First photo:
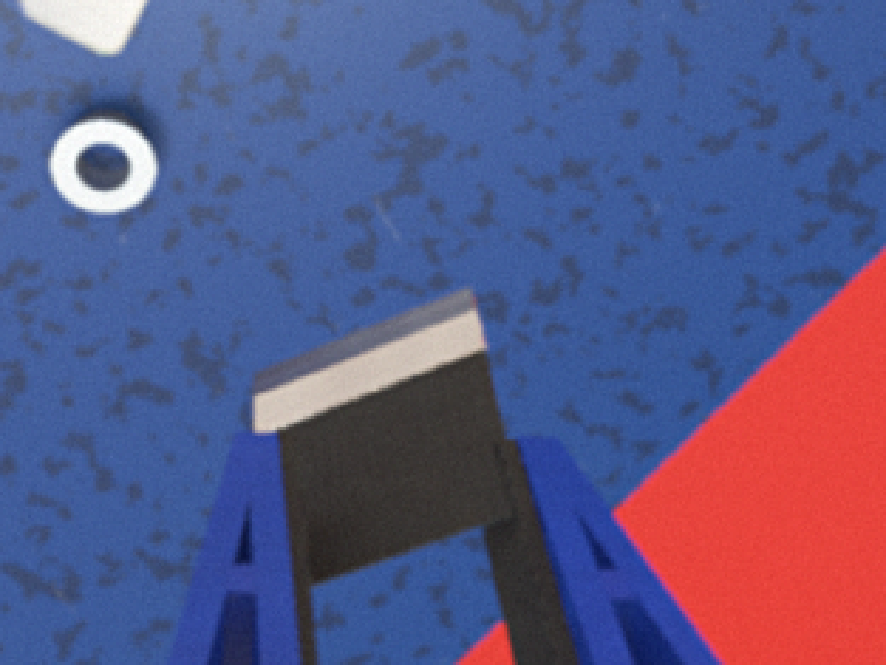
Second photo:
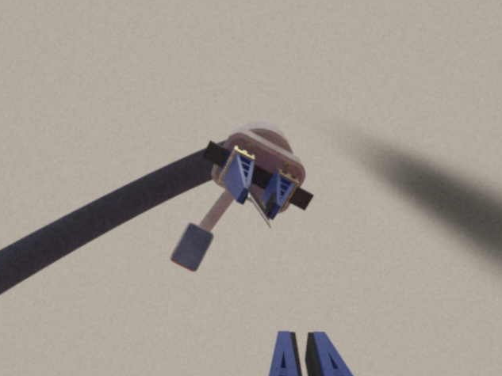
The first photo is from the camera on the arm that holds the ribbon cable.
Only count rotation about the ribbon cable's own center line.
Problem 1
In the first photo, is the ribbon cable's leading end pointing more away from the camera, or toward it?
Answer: Away
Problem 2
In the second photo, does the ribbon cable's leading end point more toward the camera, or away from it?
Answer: Toward
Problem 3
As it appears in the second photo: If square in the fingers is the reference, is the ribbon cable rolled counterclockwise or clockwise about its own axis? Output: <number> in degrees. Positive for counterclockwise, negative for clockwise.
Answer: -29
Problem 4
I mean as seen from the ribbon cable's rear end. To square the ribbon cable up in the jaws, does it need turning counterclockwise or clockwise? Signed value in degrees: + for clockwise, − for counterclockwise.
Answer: +29
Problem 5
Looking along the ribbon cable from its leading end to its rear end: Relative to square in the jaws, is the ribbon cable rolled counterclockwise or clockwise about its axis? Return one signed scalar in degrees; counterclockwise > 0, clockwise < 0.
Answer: -29
